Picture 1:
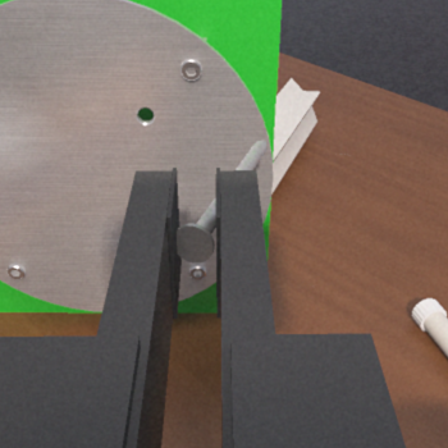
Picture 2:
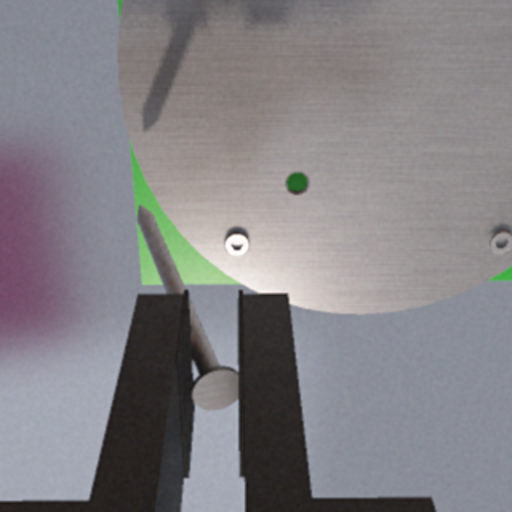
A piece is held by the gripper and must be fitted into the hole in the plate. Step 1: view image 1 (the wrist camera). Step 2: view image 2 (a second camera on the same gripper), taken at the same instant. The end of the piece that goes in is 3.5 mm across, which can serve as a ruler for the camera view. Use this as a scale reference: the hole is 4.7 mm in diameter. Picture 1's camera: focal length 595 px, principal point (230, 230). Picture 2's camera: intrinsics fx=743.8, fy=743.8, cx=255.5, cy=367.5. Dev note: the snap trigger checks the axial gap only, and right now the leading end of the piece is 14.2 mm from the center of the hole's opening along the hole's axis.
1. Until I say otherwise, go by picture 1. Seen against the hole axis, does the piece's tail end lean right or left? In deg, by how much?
left, 16°

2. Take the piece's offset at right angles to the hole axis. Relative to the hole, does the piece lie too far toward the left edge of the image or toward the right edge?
It lies too far toward the right edge.

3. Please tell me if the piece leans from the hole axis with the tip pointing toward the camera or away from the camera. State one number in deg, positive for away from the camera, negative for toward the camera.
6

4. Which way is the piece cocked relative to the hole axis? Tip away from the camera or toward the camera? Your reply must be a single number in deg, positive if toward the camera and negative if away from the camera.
-6
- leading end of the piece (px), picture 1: (264, 140)
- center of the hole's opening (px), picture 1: (145, 116)
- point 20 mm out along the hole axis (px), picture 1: (136, 149)
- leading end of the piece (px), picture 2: (140, 205)
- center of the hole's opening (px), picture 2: (297, 183)
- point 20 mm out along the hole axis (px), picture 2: (305, 217)
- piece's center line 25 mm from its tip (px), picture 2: (167, 270)
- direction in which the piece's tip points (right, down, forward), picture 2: [-0.31, -0.62, 0.73]
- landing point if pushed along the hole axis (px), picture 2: (146, 182)
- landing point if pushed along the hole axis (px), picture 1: (262, 118)

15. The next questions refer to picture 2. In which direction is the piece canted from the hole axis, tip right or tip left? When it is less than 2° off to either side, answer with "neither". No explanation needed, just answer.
left
